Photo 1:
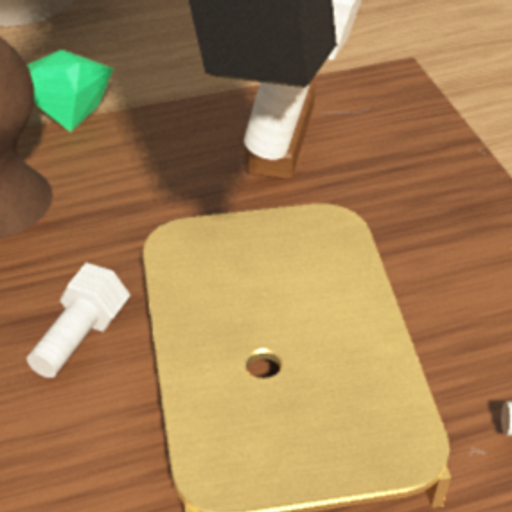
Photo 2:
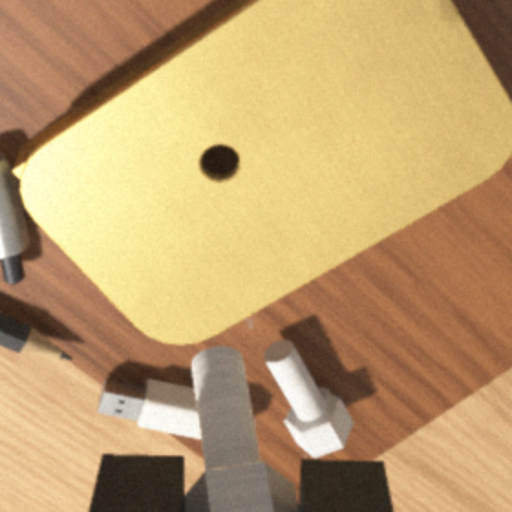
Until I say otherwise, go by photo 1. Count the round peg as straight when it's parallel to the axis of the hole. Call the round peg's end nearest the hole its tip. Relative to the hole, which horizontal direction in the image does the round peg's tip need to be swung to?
Right
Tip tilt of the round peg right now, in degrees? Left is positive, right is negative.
+15.2°
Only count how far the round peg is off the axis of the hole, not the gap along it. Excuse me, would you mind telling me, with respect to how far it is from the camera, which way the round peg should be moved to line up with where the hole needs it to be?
Farther from the camera
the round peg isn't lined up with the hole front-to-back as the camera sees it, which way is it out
forward, toward the camera
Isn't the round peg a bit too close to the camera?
Yes
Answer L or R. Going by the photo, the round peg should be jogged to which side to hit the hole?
L
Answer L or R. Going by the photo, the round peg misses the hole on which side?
R
